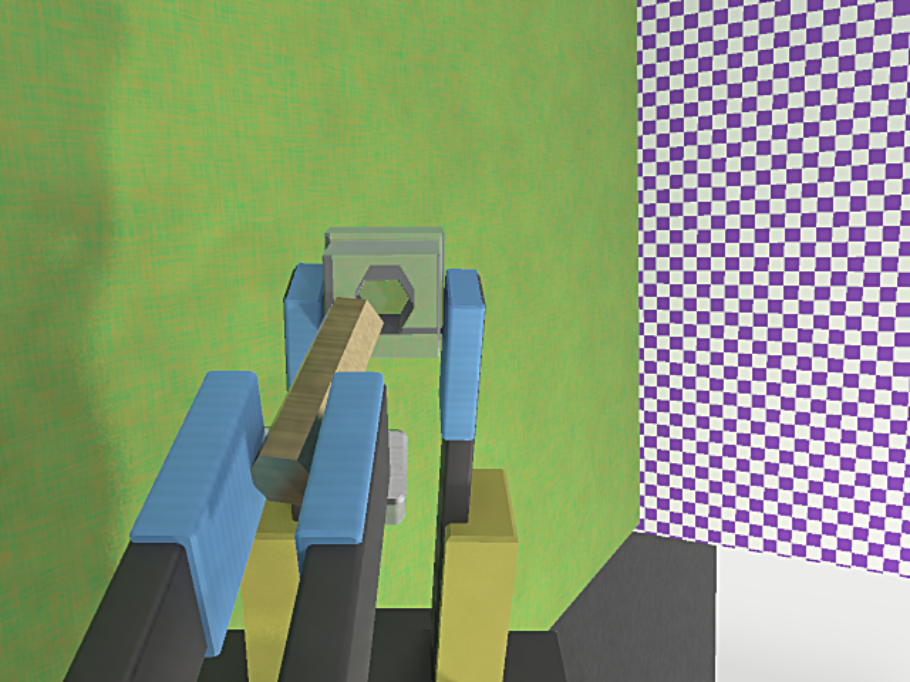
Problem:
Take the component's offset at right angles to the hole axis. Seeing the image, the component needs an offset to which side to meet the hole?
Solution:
The right
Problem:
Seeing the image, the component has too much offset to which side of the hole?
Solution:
The left
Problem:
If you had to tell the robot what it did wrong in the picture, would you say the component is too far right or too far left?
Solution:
I'd say it's too far left.
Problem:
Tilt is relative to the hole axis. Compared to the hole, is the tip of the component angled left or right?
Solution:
Right.
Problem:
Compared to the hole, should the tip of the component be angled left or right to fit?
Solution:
Left.
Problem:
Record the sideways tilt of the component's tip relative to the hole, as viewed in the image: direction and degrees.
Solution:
Right, 12°
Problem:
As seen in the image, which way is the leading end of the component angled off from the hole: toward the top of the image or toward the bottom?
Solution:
top
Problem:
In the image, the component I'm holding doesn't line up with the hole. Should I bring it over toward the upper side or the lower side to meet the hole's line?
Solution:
lower
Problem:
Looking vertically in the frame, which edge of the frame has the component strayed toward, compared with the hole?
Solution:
The top edge
